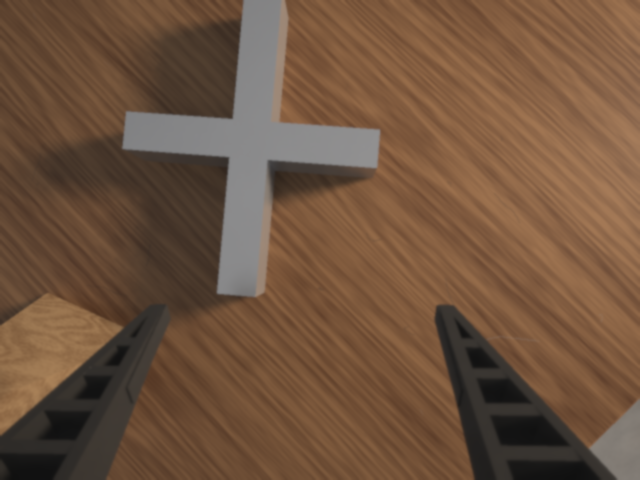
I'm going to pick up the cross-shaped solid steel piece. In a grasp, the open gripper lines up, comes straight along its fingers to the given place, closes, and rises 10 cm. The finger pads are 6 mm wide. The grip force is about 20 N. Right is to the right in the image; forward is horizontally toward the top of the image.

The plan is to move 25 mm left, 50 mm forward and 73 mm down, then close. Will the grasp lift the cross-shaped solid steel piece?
Yes.

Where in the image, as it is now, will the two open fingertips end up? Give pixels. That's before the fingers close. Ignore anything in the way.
(174, 181) and (341, 180)

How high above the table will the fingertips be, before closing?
16 mm

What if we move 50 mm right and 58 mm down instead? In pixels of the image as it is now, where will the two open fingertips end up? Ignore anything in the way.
(343, 295) and (530, 295)

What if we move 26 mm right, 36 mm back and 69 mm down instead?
(286, 377) and (463, 378)

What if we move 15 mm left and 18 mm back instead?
(117, 375) and (382, 377)

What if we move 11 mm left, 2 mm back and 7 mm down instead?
(141, 314) and (392, 314)
